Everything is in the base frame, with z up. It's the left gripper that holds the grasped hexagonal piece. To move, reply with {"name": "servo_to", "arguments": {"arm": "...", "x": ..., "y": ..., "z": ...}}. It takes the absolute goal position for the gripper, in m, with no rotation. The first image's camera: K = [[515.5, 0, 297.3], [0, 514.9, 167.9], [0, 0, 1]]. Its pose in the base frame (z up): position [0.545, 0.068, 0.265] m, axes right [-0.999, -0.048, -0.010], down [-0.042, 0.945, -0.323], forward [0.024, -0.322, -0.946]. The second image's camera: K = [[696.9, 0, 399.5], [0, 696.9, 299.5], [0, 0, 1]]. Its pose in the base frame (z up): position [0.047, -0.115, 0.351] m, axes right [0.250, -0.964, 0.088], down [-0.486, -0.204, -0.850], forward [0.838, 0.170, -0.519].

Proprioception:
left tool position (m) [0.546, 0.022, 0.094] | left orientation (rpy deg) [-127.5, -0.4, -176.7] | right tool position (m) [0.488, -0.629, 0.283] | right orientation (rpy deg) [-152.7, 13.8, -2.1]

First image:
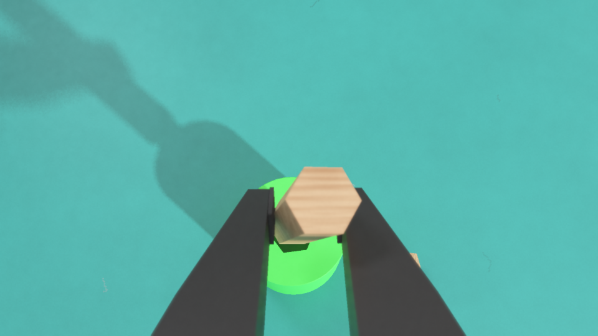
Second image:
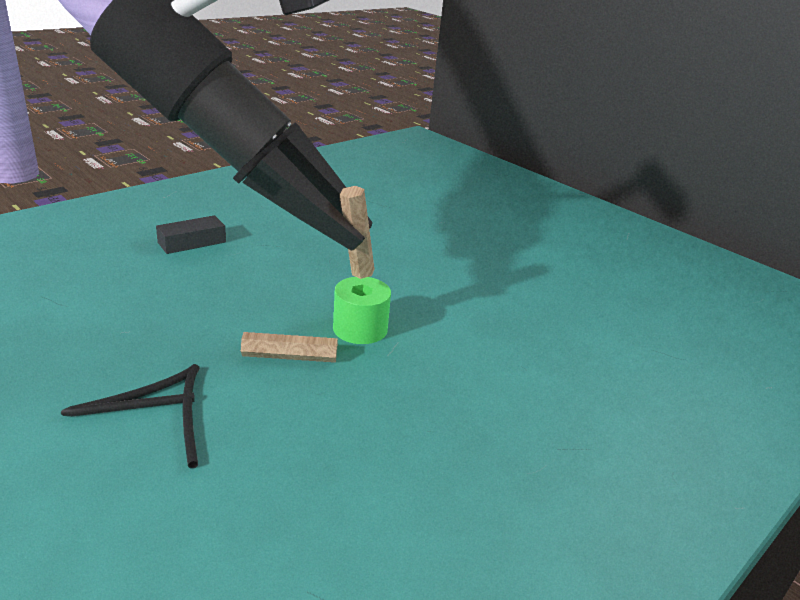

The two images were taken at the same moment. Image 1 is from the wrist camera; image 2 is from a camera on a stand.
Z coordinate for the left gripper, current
0.094 m
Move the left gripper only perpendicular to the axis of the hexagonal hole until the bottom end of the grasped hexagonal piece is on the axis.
{"name": "servo_to", "arguments": {"arm": "left", "x": 0.546, "y": 0.022, "z": 0.094}}
